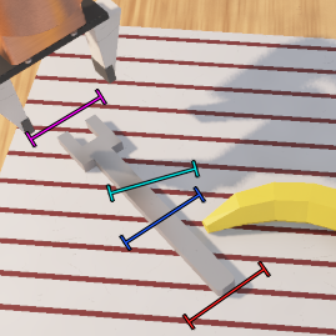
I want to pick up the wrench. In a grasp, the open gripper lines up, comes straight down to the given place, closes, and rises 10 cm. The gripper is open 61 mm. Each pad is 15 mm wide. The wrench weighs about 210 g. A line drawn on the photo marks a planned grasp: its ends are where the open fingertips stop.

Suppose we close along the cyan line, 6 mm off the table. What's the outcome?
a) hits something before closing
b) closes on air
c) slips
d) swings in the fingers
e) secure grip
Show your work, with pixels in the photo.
Open fingertips: (110, 193) and (195, 168)
Way in: clear.
The fingers overlap it by 3 mm from their tips.
Width at the pads: 19 mm
Once gripped, the pads press on it head-on.
Weight: about 210 g
Center of mass: (141, 196), 10 mm horizontally from the middle of where it's gripped
The pads can hold that.
Answer: e
